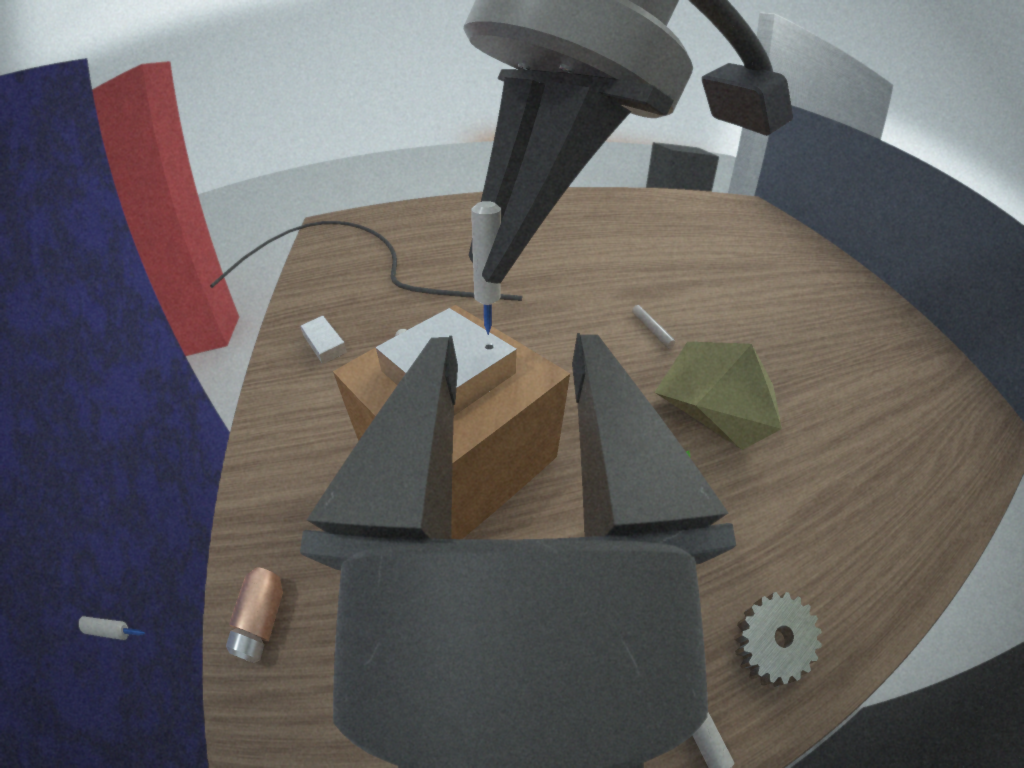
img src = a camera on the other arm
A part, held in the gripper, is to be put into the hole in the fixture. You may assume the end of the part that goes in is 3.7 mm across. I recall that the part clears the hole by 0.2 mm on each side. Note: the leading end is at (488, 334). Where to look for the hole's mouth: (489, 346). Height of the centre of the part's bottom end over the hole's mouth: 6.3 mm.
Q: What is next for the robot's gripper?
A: Move the part 1 mm closer to the camera. Then slide it straight in.
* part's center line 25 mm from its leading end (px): (487, 287)
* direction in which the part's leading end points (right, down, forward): [-0.02, 0.72, 0.69]
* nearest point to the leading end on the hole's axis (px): (489, 335)
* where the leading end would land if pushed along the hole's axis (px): (488, 345)
